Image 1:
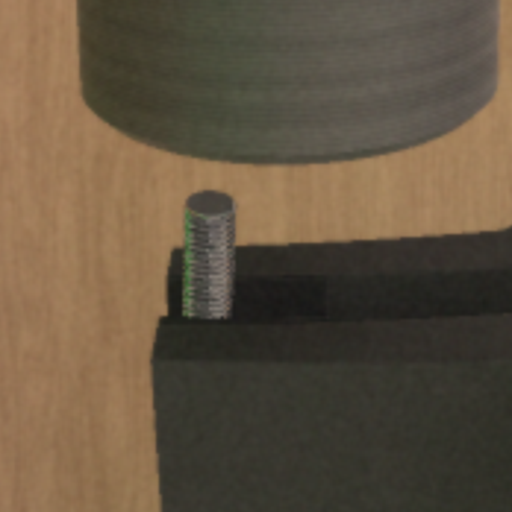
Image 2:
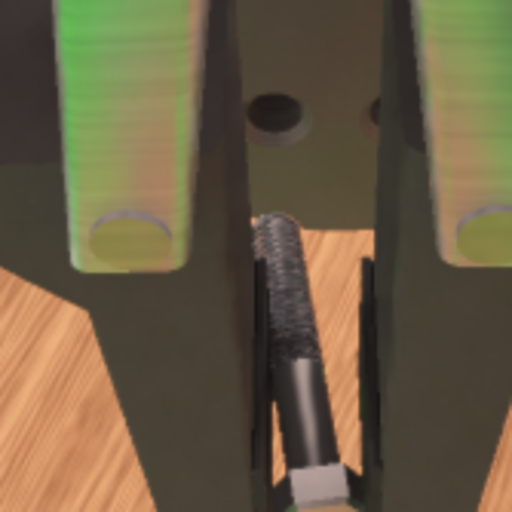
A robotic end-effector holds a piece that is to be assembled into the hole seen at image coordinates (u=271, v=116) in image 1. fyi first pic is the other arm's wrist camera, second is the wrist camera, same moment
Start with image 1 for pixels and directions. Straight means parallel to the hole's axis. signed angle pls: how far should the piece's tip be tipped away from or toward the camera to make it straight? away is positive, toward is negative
+7.7°
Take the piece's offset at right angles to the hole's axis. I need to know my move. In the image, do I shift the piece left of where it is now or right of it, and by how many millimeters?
Right of it, 5.9 mm
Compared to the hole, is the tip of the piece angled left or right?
Right.
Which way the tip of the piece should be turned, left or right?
It should be turned to the left.
